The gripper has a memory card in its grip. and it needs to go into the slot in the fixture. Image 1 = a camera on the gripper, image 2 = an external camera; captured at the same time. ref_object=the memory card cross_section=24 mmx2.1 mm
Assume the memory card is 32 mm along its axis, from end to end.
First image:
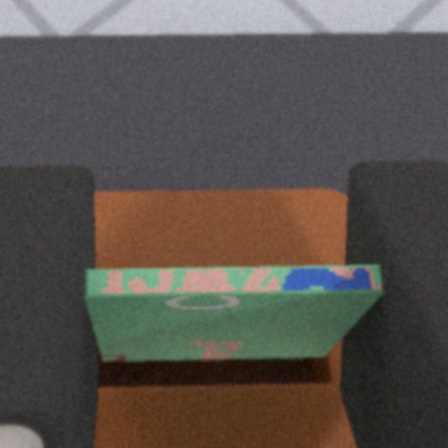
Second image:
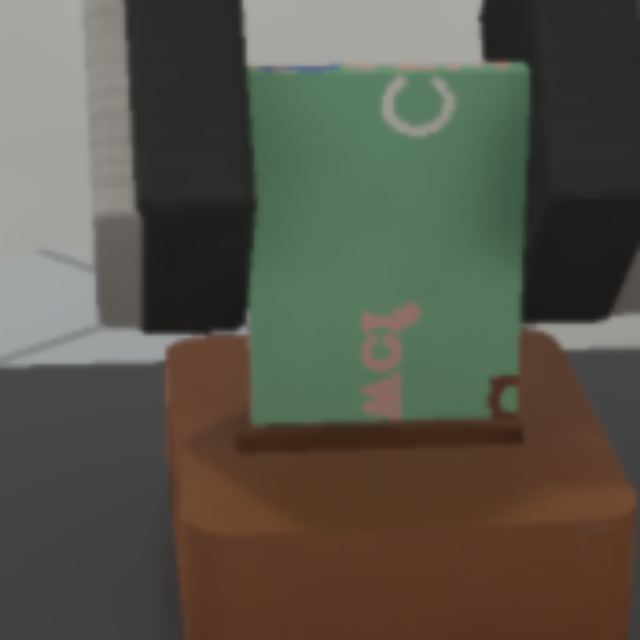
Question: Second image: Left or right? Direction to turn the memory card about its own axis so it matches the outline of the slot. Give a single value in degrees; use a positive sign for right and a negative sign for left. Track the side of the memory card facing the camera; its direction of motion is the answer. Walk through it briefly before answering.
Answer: Across its leading end, its midline runs from (250, 421) to (514, 413)
Matched to the slot, that would run from (250, 421) to (514, 413)
So it's rolled about 0°
Answer: 0
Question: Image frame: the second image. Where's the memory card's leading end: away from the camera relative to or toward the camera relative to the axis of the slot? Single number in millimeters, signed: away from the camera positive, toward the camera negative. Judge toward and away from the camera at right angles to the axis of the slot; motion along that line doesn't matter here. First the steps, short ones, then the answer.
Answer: Leading end at (383, 417), slot at (382, 437)
Gap along the axis ≈ 2.4 mm
Pushed straight in, it lands at (383, 441)
Its miss has a component of 4.8 px toward the camera
Scale that way ≈ 4.39 px/mm
Offset = 4.8 / 4.39 = 1.1 mm
Answer: -1.1
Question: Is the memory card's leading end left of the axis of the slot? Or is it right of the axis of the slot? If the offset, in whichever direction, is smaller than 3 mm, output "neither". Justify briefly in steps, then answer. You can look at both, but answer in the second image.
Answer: Leading end at (383, 417), slot at (382, 437)
Gap along the axis ≈ 2.4 mm
Pushed straight in, it lands at (383, 441)
Its miss has a component of 1.1 px right
Scale that way ≈ 10.97 px/mm
Offset = 1.1 / 10.97 = 0.1 mm
Answer: neither
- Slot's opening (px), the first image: (212, 363)
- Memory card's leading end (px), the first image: (213, 348)
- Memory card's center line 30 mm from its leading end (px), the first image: (232, 286)
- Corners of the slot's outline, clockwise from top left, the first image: (94, 344), (328, 340), (332, 382), (93, 387)
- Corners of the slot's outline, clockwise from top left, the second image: (236, 432), (519, 422), (527, 441), (240, 451)
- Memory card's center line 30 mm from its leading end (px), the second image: (388, 90)
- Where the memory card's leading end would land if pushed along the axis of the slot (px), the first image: (212, 352)
